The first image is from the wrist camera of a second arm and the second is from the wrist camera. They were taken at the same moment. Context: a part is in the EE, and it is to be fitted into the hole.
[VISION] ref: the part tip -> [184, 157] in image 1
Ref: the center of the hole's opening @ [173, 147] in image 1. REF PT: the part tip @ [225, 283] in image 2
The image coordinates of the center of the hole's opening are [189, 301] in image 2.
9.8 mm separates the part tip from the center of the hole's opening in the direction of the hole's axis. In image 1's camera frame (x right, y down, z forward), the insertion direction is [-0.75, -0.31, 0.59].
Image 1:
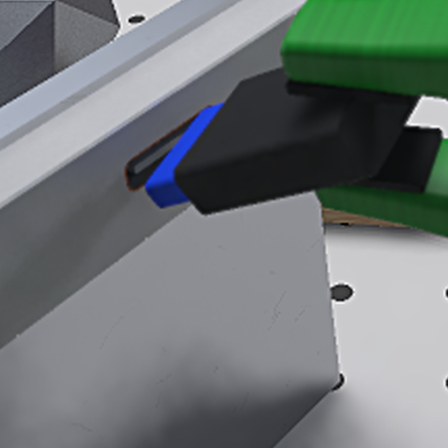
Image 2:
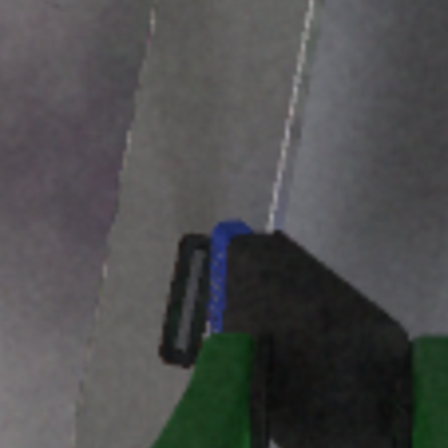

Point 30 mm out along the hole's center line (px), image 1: [303, 206]
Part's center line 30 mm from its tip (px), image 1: [317, 118]
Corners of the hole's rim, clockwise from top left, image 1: [124, 165], [213, 103], [218, 130], [130, 193]
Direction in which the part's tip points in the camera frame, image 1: [-0.70, 0.20, 0.69]
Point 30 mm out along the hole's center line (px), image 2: [169, 339]
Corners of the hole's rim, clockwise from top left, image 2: [183, 233], [220, 240], [195, 368], [158, 360]
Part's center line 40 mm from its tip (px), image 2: [352, 403]
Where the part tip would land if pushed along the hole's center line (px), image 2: [229, 273]
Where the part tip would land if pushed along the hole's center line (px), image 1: [143, 138]
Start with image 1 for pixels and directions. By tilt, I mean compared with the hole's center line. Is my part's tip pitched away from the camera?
Yes.
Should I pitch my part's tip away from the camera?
No.
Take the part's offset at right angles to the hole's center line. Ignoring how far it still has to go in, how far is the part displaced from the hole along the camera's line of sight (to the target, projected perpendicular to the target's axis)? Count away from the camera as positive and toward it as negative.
-7.9 mm
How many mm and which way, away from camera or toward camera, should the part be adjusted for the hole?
7.9 mm away from the camera.
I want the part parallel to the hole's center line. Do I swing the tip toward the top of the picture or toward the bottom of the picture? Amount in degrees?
Up, 25.9°
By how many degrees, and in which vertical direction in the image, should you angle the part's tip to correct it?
25.9° up
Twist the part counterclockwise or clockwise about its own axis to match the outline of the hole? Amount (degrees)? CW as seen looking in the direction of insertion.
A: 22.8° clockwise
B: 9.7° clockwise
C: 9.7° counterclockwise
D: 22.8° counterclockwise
B
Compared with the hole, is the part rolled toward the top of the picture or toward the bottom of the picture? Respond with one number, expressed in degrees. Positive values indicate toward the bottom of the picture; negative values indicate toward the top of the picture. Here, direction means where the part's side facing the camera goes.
9.7
